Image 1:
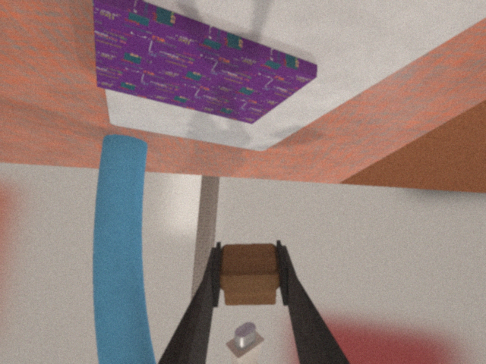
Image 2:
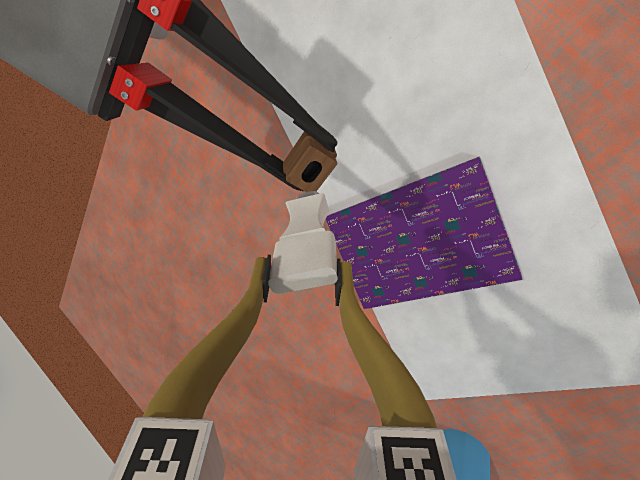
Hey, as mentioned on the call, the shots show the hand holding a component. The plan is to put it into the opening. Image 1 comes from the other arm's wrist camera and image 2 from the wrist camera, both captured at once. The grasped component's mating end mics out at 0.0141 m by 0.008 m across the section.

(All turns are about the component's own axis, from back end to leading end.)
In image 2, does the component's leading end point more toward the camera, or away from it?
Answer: away
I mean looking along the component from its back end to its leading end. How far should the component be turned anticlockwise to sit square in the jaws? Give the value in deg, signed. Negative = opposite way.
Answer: -19
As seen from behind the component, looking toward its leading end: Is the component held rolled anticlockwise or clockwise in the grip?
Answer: anticlockwise
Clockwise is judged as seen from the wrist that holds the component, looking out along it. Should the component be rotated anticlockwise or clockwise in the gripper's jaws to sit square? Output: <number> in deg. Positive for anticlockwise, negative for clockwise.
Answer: -19
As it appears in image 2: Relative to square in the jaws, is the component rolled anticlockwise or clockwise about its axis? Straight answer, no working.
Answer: anticlockwise
